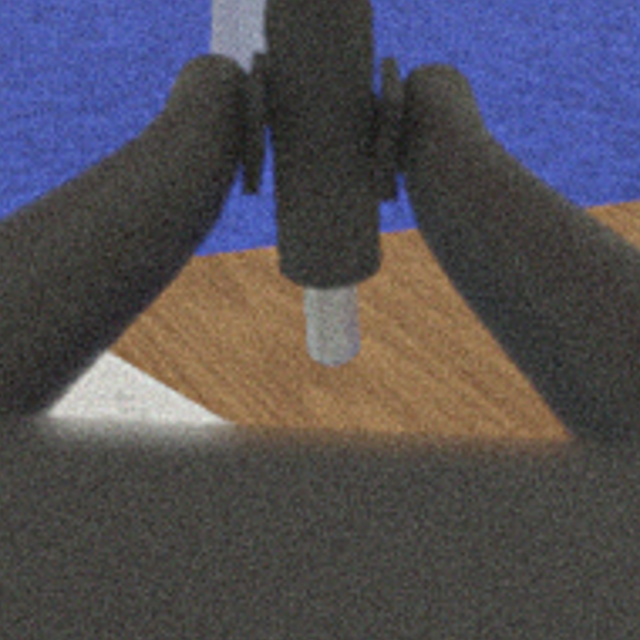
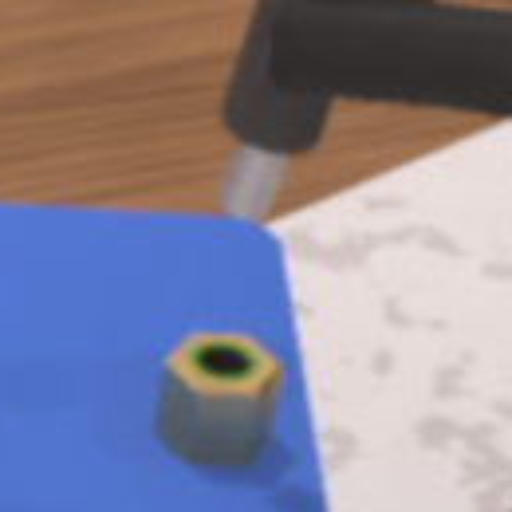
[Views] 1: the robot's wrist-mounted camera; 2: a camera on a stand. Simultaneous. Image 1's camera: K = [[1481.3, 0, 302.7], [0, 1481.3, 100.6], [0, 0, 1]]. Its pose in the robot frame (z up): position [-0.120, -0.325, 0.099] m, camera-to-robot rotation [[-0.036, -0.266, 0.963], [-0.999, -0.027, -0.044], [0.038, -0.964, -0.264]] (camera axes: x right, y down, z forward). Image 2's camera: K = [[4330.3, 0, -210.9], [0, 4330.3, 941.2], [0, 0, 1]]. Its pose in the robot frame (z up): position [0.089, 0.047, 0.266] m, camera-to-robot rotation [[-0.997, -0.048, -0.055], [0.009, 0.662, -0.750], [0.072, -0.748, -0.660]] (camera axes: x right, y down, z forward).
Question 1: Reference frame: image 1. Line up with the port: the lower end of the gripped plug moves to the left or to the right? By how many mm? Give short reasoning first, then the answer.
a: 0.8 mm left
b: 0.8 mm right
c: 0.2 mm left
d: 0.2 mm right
Bottom at [334, 355], port at [333, 523]
Gap along the axis ≈ 19.1 mm
Pushed straight in, it lands at [326, 517]
Its miss has a component of 7.3 px to the left
Scale that way ≈ 9.28 px/mm
Offset = 7.3 / 9.28 = 0.8 mm
Answer: b

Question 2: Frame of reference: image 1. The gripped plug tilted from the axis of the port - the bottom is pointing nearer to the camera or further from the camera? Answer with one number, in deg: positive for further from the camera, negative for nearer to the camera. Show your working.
If it were straight, the gripped plug would be seen about 65° from end-on
It's seen about 57° from end-on
Its rear end leans 65 - 57 = 8° nearer to the camera, so its bottom points further from the camera
Answer: +8

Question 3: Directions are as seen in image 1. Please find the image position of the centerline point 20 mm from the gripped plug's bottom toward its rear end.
[326, 183]

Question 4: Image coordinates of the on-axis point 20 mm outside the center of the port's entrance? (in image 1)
[341, 352]

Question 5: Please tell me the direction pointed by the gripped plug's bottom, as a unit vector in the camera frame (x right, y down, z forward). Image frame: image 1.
[0.05, 0.92, 0.39]

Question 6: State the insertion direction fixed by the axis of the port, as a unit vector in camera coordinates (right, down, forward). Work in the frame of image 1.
[-0.04, 0.96, 0.26]

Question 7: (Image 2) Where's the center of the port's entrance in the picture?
[224, 361]

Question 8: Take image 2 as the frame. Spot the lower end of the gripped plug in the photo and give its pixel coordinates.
[240, 209]

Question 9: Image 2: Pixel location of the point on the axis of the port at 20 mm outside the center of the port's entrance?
[250, 198]

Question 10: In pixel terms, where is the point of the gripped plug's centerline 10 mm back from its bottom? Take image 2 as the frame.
[267, 130]

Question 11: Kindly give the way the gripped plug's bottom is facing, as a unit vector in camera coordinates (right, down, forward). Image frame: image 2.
[-0.20, 0.67, 0.71]

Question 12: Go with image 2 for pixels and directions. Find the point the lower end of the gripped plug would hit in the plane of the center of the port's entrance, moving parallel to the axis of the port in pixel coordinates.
[214, 364]

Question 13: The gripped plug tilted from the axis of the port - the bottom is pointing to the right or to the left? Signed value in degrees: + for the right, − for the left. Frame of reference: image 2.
-8

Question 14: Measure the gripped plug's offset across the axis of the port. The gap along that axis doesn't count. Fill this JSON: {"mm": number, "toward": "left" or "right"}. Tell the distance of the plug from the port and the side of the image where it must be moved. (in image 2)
{"mm": 0.9, "toward": "right"}
